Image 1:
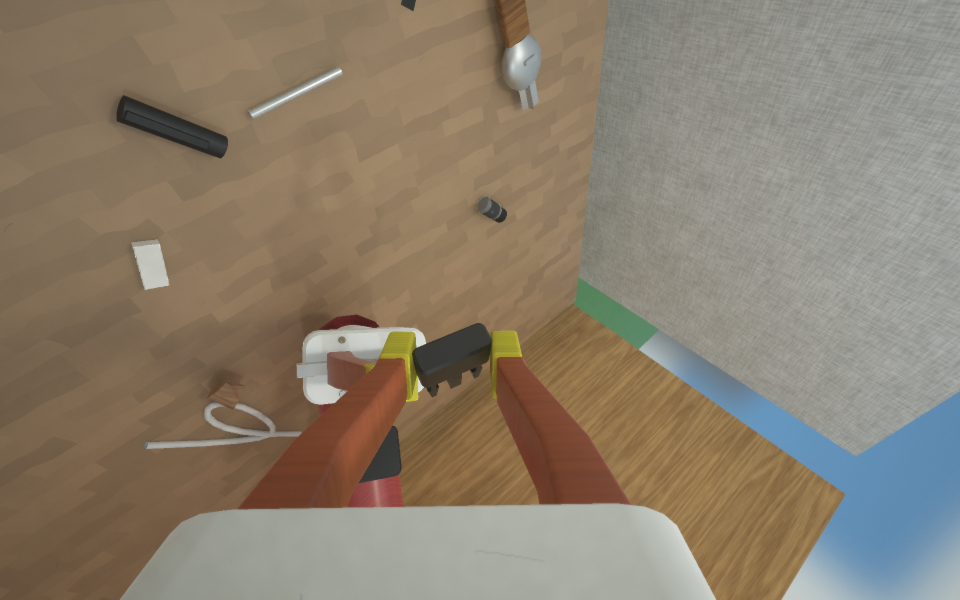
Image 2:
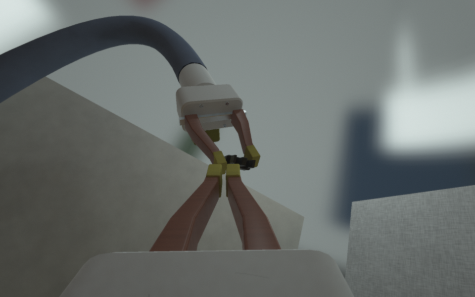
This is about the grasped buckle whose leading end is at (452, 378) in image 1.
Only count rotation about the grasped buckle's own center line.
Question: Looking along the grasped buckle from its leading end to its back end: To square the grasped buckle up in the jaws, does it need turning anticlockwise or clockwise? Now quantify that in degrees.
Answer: Anticlockwise, 25°

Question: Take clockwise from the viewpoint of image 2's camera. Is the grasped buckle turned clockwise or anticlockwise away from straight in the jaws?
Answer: Clockwise

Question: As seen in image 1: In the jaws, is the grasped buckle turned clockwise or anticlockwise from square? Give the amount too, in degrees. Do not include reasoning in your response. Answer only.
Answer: Anticlockwise, 25°

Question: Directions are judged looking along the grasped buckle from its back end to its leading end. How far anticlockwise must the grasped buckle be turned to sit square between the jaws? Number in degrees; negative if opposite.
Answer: -25
